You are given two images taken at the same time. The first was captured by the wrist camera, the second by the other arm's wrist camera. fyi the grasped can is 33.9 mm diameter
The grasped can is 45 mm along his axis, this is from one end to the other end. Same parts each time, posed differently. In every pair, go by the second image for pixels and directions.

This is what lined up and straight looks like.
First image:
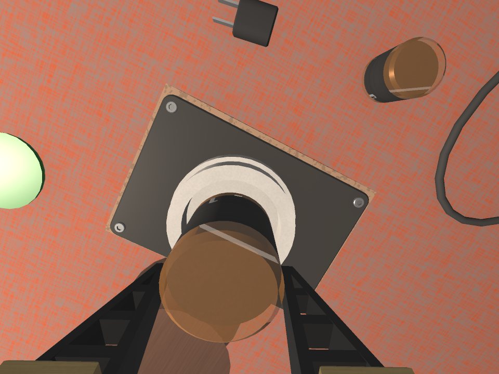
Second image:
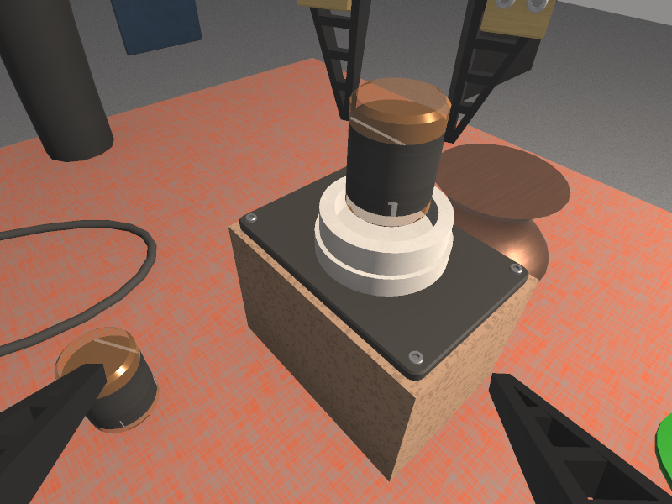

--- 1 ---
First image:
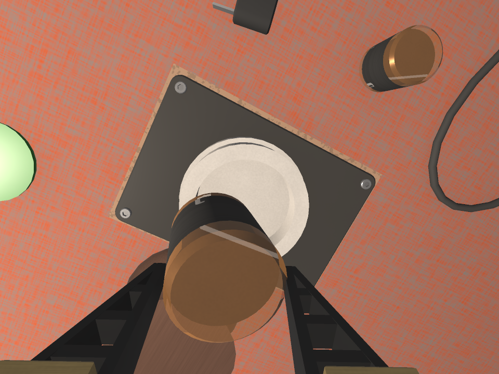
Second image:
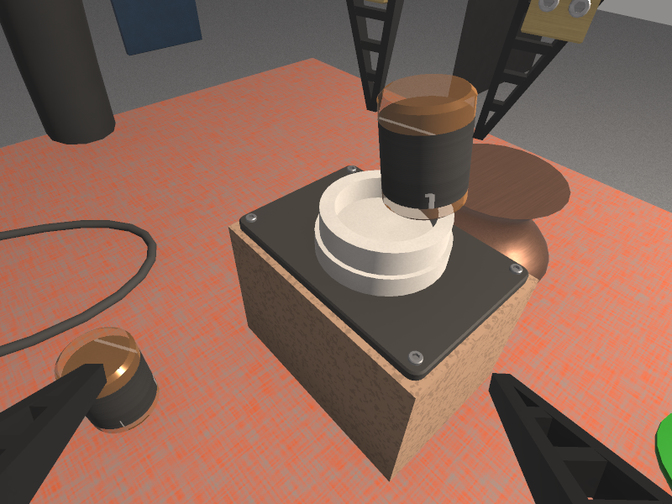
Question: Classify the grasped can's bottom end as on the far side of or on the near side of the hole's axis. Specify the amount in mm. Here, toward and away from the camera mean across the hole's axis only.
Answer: Far side, 6.2 mm
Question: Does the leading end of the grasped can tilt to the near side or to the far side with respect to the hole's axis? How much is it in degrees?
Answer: Near side, 1°
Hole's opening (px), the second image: (386, 206)
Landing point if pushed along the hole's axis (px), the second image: (422, 203)
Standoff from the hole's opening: 2.4 mm

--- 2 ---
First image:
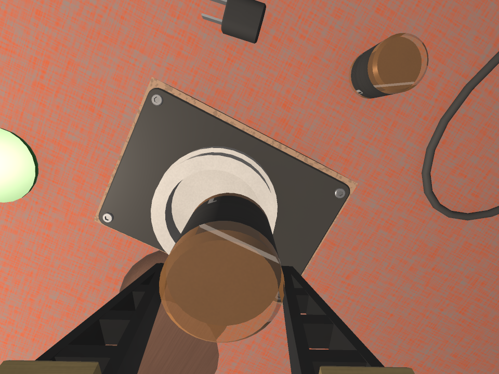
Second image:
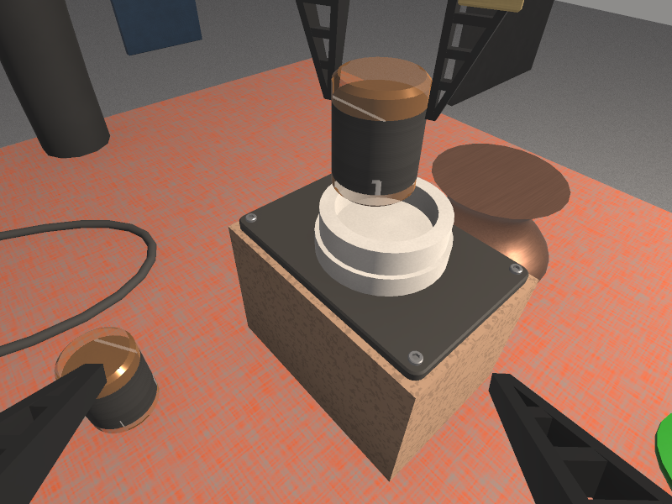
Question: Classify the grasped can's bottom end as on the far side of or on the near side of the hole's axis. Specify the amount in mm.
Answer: Far side, 5.2 mm
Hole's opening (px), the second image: (386, 206)
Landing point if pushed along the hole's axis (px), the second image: (371, 197)
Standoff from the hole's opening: 6.7 mm

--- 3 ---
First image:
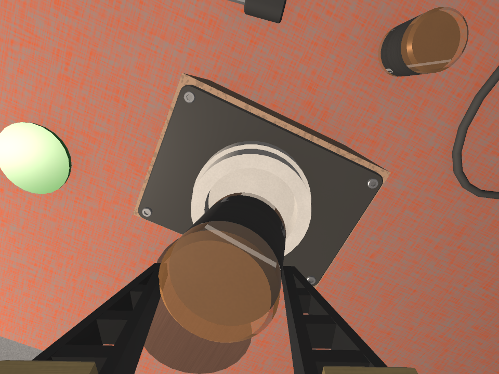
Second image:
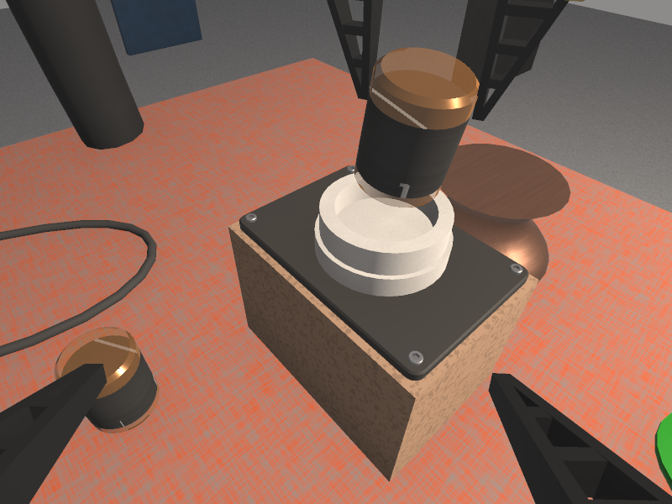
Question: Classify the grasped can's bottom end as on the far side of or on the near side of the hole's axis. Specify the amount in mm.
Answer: Far side, 2.1 mm
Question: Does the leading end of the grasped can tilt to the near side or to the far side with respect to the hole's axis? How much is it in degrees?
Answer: Far side, 7°
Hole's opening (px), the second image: (386, 206)
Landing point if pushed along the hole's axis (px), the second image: (392, 204)
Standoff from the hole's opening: 12.1 mm
